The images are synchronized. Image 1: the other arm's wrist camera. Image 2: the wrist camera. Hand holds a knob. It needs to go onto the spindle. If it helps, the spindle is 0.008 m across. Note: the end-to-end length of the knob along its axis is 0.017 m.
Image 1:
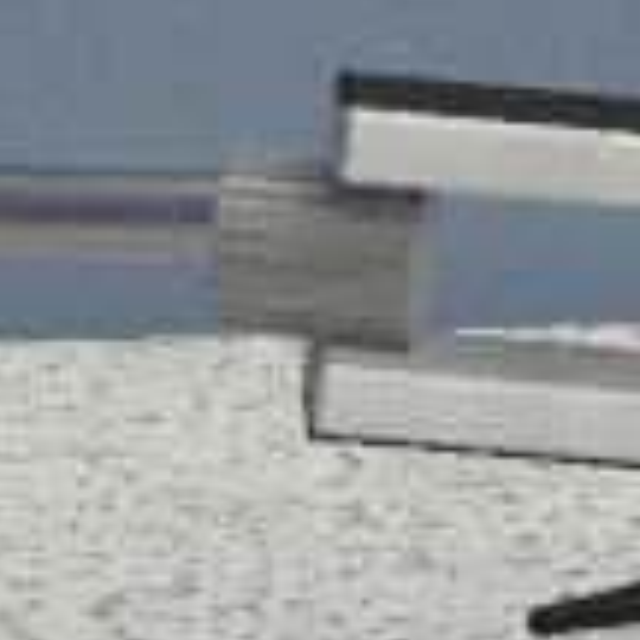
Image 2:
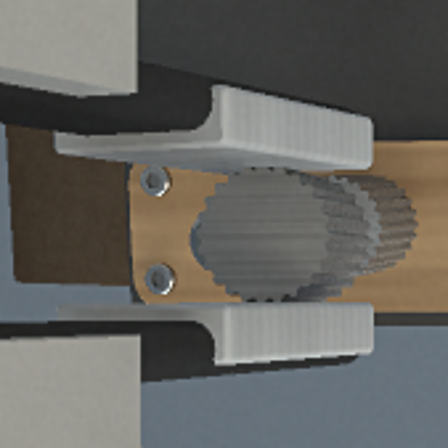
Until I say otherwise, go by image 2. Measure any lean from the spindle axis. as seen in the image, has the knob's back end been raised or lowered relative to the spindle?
it's been raised.
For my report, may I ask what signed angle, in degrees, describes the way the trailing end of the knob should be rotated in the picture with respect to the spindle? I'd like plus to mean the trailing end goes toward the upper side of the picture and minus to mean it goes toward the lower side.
-4°
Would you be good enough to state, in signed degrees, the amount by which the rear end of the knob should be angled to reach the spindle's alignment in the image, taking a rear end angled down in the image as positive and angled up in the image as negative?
+4°
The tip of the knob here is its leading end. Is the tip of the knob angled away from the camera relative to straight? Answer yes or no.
yes
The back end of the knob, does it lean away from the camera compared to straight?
No
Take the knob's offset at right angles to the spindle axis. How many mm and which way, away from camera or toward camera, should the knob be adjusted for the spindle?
13 mm away from the camera.
